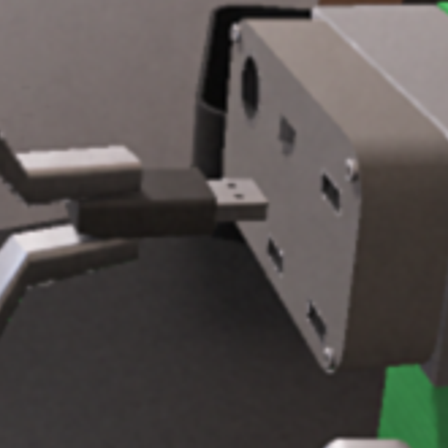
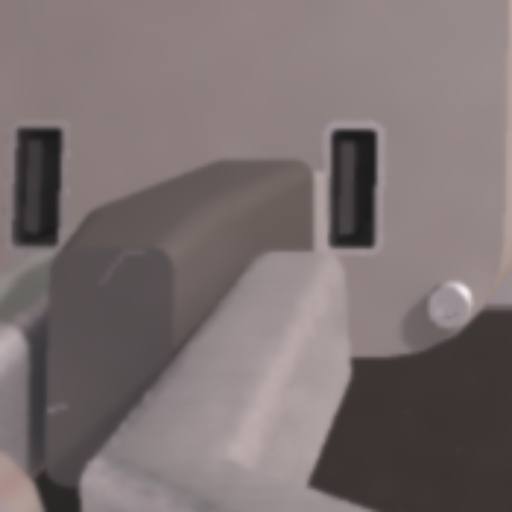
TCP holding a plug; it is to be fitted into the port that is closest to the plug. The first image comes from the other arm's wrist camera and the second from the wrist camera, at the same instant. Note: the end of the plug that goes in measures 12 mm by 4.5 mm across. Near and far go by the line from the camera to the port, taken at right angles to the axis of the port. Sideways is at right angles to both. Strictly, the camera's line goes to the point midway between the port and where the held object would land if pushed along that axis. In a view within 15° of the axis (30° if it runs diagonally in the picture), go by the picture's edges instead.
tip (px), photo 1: [259, 199]
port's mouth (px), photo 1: [331, 192]
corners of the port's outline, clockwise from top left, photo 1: [323, 170], [341, 194], [339, 214], [321, 190]
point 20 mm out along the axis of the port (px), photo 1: [244, 196]
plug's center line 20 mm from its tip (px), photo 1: [169, 202]
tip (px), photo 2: [301, 236]
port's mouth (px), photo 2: [353, 188]
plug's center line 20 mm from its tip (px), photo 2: [226, 287]
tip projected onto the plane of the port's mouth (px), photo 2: [352, 208]
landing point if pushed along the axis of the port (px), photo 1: [334, 196]

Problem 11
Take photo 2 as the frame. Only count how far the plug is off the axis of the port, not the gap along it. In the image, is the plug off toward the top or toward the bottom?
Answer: Bottom

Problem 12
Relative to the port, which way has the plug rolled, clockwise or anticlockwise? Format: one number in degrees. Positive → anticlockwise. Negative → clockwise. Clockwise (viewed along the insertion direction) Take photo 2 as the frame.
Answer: 0

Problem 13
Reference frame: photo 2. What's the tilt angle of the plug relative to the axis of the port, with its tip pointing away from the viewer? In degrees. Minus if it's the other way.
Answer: 1

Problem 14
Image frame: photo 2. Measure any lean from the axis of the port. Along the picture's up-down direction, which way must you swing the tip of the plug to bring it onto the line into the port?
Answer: Downward
